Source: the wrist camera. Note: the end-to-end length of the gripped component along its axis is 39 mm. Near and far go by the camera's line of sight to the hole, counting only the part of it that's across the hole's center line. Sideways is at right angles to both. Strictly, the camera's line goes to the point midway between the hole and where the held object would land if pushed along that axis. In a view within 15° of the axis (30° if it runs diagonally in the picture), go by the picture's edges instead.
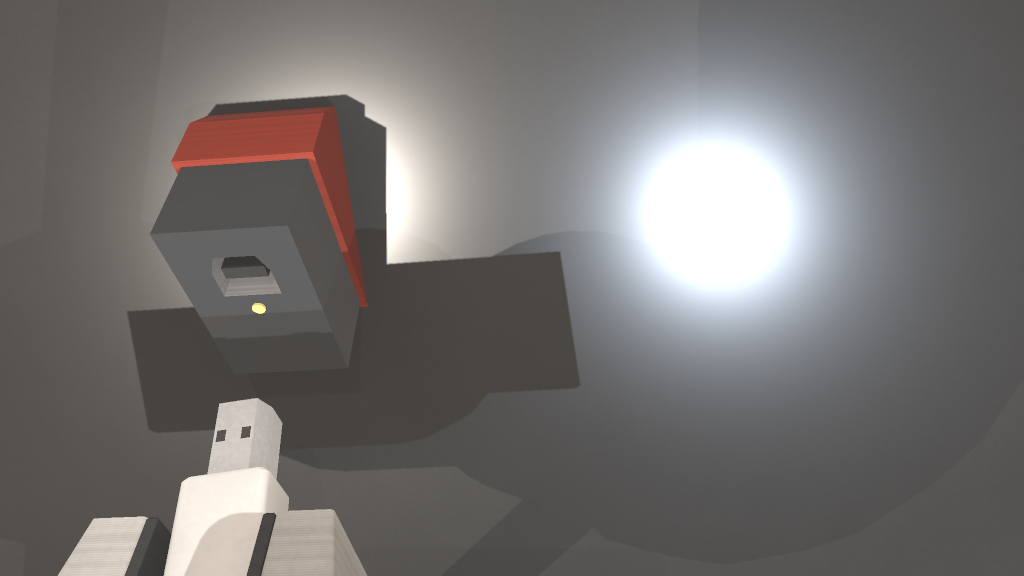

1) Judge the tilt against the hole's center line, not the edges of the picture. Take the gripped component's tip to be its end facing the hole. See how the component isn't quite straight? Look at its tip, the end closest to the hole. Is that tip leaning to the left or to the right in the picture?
Left
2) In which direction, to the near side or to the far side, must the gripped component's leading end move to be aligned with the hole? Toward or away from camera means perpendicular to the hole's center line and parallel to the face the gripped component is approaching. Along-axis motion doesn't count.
near side
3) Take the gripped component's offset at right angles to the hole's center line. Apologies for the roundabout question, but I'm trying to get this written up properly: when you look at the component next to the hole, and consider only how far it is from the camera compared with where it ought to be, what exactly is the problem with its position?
It's too far from the camera
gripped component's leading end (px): (247, 412)
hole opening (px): (243, 276)
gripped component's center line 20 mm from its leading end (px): (229, 543)
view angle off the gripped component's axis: 58°
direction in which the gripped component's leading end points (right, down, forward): [-0.10, -0.75, 0.65]
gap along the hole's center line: 13.4 mm
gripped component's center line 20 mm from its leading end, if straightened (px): (211, 543)
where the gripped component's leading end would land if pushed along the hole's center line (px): (267, 341)
